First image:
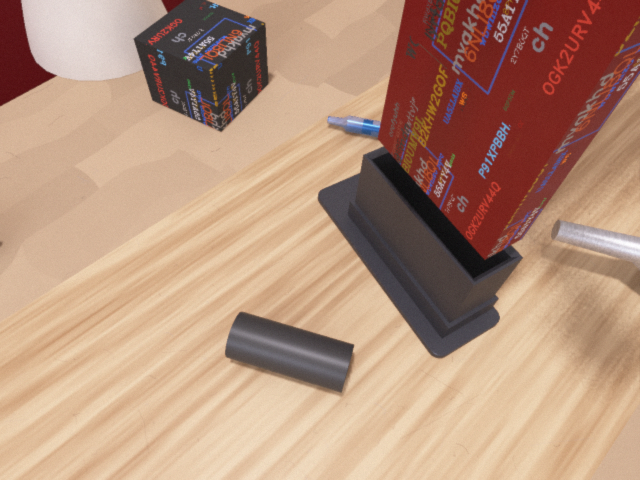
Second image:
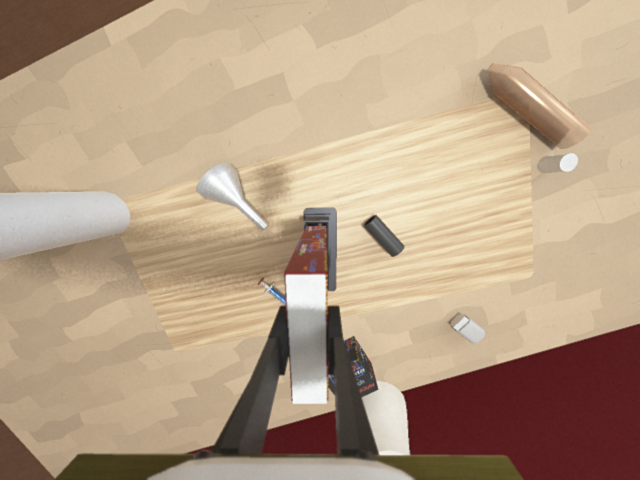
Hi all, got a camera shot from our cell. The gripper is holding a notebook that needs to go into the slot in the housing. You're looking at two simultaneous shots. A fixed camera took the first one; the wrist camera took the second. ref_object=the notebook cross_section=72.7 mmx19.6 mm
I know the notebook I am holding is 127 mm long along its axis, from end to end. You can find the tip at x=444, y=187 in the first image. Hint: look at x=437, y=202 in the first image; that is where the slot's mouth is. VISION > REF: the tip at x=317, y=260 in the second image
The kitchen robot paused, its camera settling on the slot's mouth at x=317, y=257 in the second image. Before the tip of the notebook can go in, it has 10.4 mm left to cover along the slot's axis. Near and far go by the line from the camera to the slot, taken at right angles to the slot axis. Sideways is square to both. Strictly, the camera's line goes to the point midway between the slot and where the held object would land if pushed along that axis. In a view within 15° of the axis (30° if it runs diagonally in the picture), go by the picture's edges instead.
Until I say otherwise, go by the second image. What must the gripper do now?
It's lined up and straight, so guide it straight in.

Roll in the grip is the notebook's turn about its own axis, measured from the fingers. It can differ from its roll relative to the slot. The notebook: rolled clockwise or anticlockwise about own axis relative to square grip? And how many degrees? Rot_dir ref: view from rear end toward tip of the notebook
0°
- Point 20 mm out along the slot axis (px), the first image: x=450, y=172
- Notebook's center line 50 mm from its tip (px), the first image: x=482, y=92
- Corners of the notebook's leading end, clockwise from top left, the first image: x=379, y=141, x=410, y=128, x=517, y=241, x=484, y=259
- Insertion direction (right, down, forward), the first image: [-0.05, 0.55, 0.83]
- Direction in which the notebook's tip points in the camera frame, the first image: [-0.05, 0.55, 0.83]
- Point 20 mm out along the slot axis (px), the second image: x=316, y=263
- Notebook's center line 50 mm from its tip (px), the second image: x=314, y=279
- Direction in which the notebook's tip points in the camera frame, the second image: [0.01, -0.24, 0.97]
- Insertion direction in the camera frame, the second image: [0.01, -0.24, 0.97]
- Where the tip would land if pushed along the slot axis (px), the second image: x=317, y=257
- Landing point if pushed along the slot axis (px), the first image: x=437, y=202
